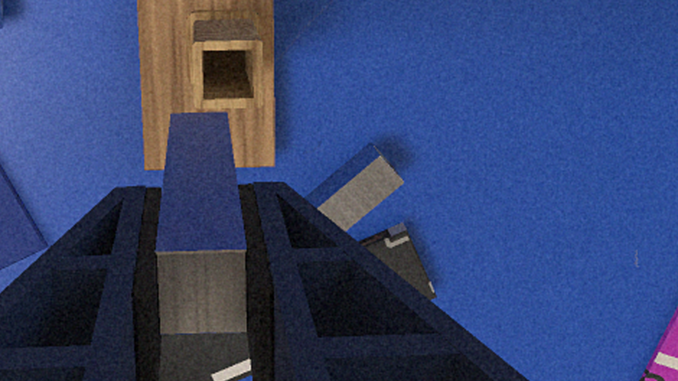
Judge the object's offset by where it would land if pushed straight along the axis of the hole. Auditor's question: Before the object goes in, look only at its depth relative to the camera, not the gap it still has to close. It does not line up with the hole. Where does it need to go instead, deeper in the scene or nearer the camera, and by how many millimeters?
Nearer the camera, 4.1 mm
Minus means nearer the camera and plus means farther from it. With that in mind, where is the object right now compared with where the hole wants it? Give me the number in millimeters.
+4.1 mm
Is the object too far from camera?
Yes
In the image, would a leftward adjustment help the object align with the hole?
No
